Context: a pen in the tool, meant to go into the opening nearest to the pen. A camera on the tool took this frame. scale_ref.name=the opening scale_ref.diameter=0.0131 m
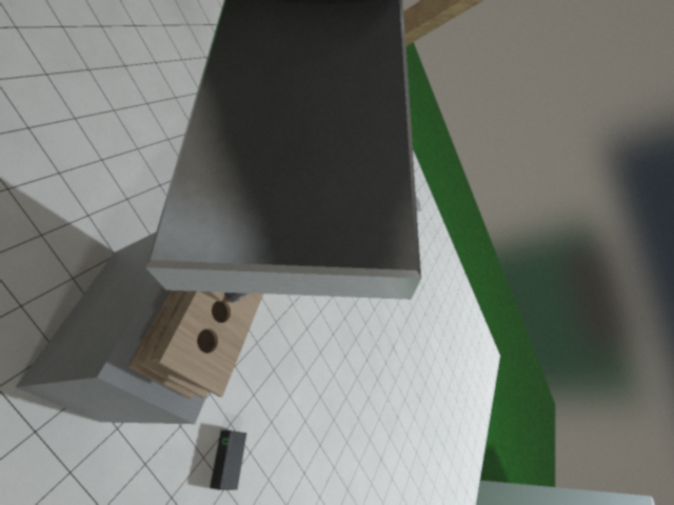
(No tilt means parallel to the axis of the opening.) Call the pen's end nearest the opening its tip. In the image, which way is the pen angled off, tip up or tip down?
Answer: Tip down

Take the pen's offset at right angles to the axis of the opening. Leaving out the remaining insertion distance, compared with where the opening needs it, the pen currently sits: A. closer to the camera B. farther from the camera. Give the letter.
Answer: B

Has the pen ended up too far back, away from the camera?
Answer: Yes

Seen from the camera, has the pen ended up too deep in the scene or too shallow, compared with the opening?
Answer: Too deep

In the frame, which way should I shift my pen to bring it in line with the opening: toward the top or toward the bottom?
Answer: bottom

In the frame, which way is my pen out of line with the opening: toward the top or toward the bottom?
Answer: top

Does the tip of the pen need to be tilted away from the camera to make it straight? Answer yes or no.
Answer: no
